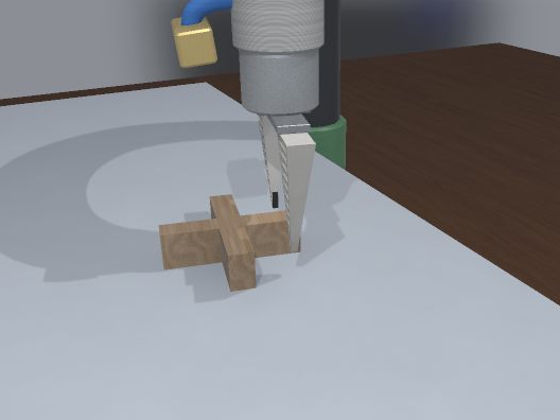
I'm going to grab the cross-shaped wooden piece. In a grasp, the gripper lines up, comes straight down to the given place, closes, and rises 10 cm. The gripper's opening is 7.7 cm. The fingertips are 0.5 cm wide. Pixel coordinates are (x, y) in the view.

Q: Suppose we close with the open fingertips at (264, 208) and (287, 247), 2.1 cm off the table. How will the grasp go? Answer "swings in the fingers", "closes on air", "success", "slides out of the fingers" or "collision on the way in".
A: success
